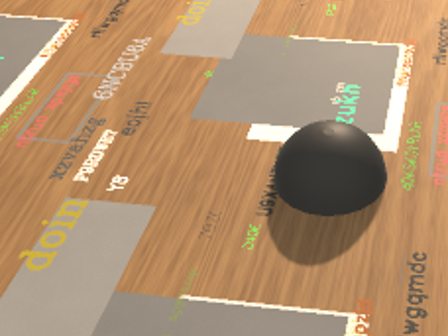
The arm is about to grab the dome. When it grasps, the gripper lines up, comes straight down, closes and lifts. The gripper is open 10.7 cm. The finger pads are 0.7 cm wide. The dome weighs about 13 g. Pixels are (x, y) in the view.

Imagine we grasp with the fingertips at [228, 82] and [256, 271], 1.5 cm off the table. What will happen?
The fingers miss it, and close on air.
